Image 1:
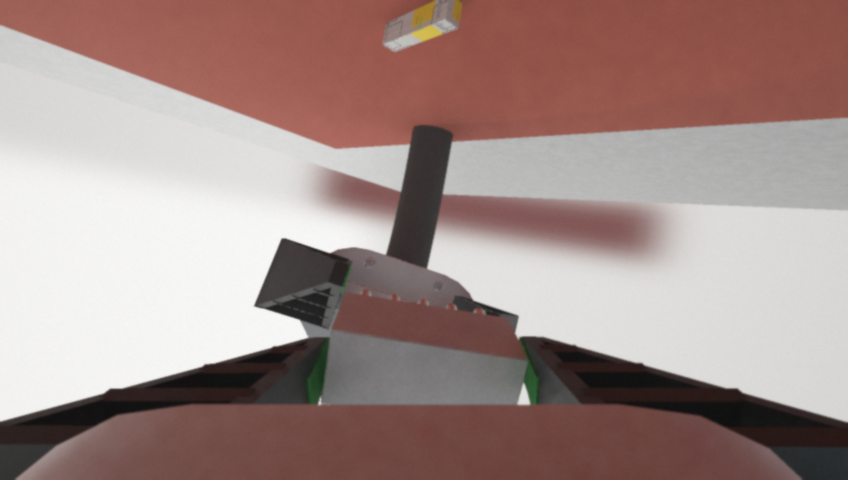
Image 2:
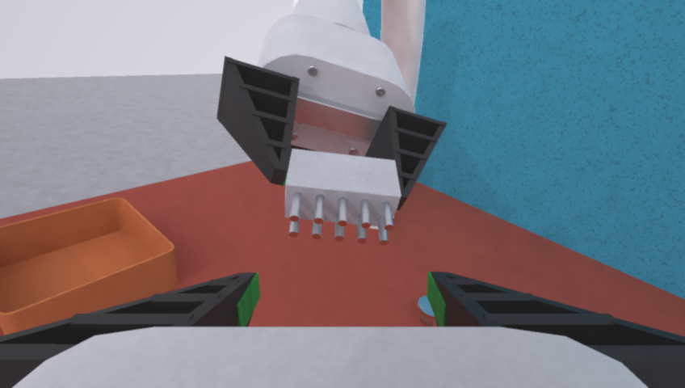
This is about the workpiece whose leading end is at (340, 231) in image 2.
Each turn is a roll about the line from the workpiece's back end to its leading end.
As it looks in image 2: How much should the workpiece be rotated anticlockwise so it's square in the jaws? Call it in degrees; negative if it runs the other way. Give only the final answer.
-12
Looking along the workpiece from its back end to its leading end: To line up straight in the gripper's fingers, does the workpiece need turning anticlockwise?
Yes
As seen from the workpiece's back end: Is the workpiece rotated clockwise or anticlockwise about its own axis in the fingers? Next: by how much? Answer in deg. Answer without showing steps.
Clockwise, 12°
